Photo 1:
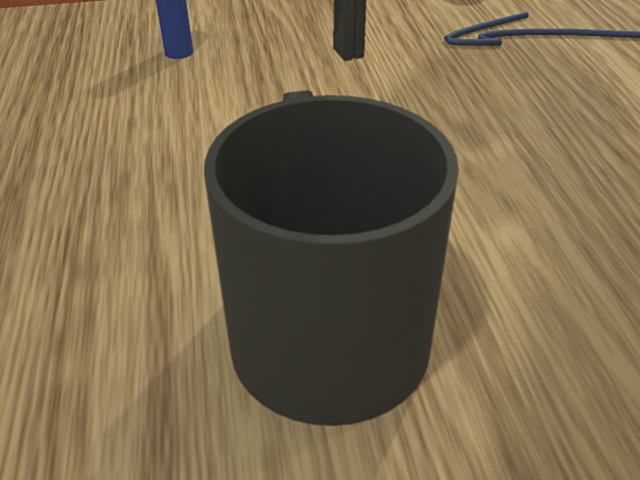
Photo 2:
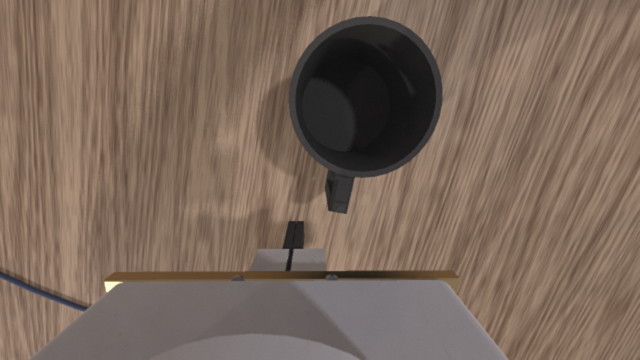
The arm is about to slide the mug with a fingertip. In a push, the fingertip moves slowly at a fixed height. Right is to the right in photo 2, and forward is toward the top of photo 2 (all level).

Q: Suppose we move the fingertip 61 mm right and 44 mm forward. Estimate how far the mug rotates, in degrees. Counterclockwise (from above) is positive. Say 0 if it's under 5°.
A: 20
